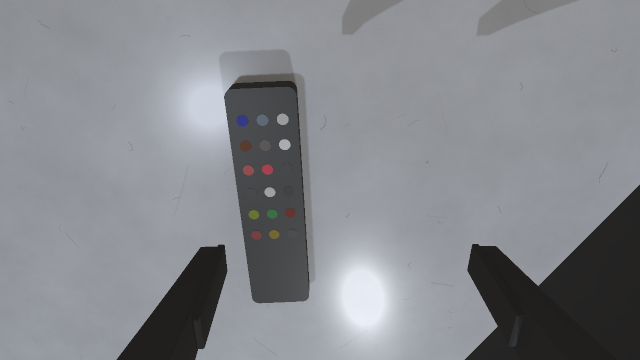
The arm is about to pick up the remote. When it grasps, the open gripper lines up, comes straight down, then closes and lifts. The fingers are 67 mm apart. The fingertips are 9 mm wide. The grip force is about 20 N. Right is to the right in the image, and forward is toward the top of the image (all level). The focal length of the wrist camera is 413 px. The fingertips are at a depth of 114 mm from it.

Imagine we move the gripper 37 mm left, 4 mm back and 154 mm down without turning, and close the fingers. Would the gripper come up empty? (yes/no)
no

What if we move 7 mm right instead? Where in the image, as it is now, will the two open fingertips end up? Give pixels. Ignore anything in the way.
(253, 257) and (495, 256)

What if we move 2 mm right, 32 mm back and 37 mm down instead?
(258, 268) and (430, 268)

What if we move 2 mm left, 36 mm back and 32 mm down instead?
(246, 285) and (421, 284)

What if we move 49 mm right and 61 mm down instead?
(375, 168) and (537, 168)

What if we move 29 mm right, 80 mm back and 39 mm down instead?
(325, 354) and (476, 353)
